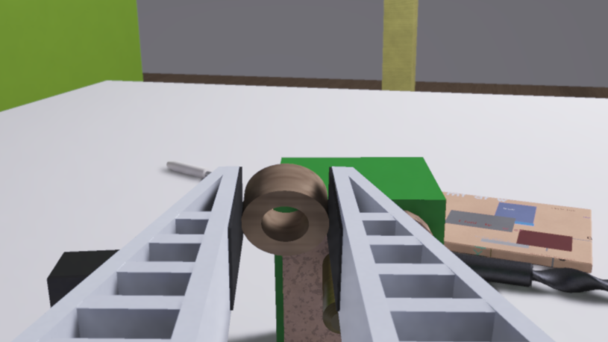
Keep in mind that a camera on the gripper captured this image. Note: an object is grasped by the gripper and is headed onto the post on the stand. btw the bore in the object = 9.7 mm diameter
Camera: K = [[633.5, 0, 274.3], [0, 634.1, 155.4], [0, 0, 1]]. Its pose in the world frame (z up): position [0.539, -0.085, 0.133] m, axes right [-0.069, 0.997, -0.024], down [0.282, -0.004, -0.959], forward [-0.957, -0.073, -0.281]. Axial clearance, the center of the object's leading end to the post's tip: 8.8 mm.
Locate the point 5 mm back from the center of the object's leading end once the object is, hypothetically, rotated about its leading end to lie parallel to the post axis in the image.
[284, 204]
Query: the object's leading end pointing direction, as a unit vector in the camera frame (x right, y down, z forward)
[0.03, -0.59, 0.80]
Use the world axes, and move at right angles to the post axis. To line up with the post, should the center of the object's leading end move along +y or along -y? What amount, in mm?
+y, 12.3 mm
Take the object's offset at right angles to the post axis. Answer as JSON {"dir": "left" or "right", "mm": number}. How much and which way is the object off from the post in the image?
{"dir": "left", "mm": 13.1}
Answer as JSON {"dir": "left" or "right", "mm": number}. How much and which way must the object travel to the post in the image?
{"dir": "right", "mm": 13.1}
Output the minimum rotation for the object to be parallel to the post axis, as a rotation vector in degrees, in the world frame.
[0, -20, -2]
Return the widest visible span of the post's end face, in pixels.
21 px
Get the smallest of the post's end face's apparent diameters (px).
18 px
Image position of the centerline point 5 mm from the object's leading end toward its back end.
[285, 211]
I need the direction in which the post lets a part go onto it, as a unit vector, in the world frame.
[-1.00, 0.00, 0.00]
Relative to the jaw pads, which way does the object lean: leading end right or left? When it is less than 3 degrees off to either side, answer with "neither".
neither
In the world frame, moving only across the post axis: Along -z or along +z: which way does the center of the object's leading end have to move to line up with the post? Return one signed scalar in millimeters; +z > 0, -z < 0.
-35.4
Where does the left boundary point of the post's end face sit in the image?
[331, 321]
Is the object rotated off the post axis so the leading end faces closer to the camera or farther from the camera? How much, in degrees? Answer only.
Closer, 20 degrees
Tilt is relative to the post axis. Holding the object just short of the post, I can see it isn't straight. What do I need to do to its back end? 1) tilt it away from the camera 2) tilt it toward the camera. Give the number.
2
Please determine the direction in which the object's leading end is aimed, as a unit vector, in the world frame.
[-0.94, -0.03, 0.34]
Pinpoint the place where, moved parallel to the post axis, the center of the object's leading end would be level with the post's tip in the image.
[287, 182]
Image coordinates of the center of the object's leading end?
[285, 195]
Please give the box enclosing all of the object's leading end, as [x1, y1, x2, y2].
[244, 162, 327, 226]
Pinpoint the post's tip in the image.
[341, 322]
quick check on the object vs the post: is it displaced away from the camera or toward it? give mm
toward the camera, 35.1 mm
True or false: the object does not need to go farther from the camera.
False
